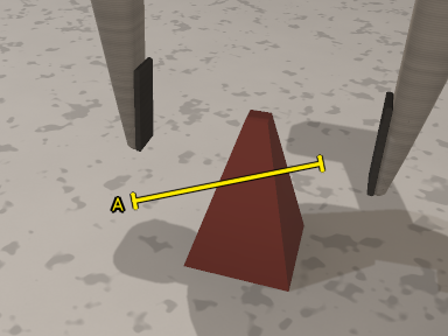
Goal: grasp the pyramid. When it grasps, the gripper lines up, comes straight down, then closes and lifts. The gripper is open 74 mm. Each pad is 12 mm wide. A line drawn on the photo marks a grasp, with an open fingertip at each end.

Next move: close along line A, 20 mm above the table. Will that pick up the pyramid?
No.
